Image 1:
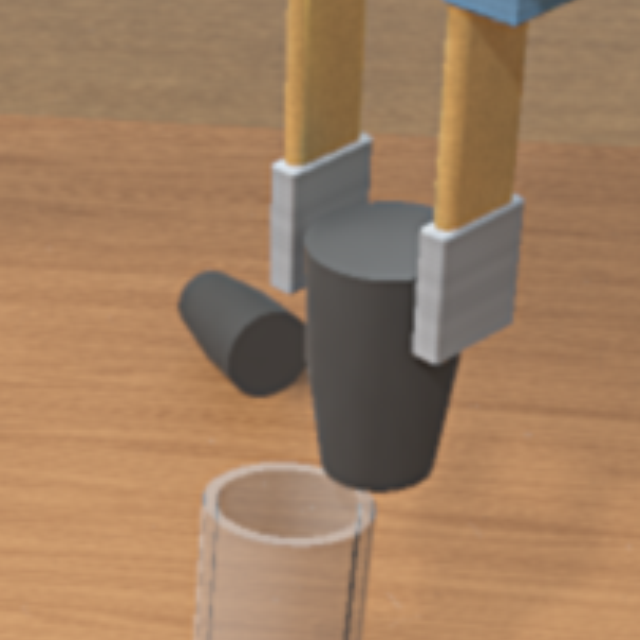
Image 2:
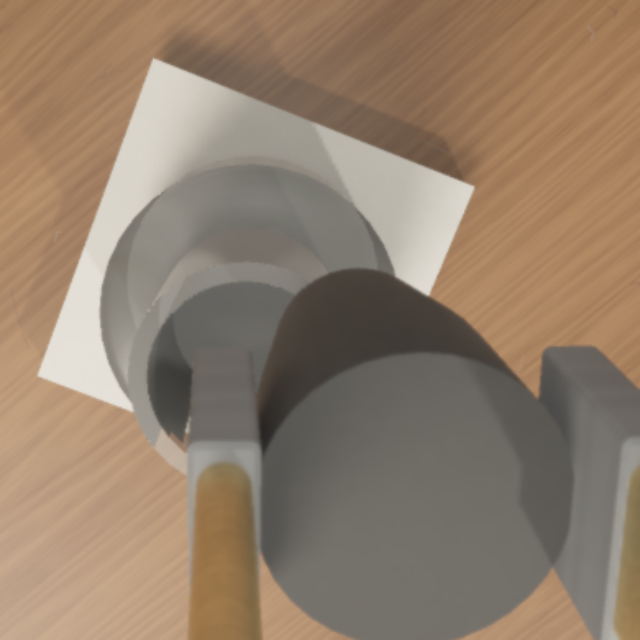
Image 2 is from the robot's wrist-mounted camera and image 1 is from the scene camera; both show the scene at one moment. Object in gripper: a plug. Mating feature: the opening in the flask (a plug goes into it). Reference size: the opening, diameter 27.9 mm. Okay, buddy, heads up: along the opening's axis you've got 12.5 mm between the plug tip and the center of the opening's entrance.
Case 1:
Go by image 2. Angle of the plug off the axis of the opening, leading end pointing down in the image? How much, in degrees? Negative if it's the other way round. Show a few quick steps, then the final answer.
Leading end at (355, 346)
30 mm back along its center line: (389, 437)
If it were straight, that would be at (378, 405)
The difference has a component of 31.9 px down in the image
At about 9.34 px/mm, that's 31.9 / 9.34 = 3.4 mm
Its back end leans asin(3.4 / 30) = 7° that way, so its leading end points up in the image
Answer: -7
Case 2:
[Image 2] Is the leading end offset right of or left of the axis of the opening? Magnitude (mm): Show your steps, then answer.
Leading end at (355, 346), opening at (245, 378)
Gap along the axis ≈ 12.5 mm
Pushed straight in, it lands at (348, 328)
Its miss has a component of 103.6 px right
Scale that way ≈ 7.1 px/mm
Offset = 103.6 / 7.1 = 14.6 mm
Answer: Right, 14.6 mm
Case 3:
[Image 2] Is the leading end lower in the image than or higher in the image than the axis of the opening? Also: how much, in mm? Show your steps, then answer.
Leading end at (355, 346), opening at (245, 378)
Gap along the axis ≈ 12.5 mm
Pushed straight in, it lands at (348, 328)
Its miss has a component of 49.8 px up in the image
Scale that way ≈ 6.94 px/mm
Offset = 49.8 / 6.94 = 7.2 mm
Answer: Higher, 7.2 mm
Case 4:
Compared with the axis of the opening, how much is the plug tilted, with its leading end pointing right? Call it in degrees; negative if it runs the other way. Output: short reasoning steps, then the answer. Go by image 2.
Leading end at (355, 346)
30 mm back along its center line: (389, 437)
If it were straight, that would be at (378, 405)
The difference has a component of 11.5 px right
At about 9.66 px/mm, that's 11.5 / 9.66 = 1.2 mm
Its back end leans asin(1.2 / 30) = 2° that way, so its leading end points left
Answer: -2
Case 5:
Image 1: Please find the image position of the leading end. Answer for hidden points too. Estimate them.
(377, 461)
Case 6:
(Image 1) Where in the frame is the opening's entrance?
(288, 502)
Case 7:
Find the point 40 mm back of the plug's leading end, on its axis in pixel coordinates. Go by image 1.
(387, 270)
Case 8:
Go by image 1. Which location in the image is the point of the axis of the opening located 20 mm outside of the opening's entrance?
(296, 408)
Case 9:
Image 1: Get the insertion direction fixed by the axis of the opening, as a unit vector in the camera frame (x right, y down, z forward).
[0.01, 0.85, 0.53]
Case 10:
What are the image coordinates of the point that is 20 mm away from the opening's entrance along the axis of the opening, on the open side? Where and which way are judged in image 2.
(242, 415)
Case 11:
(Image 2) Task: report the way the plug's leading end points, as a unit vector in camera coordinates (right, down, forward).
[-0.04, -0.29, 0.96]
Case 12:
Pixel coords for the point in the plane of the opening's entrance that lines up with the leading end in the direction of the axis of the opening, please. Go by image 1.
(370, 520)
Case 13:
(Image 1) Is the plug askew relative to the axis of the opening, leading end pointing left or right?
Right
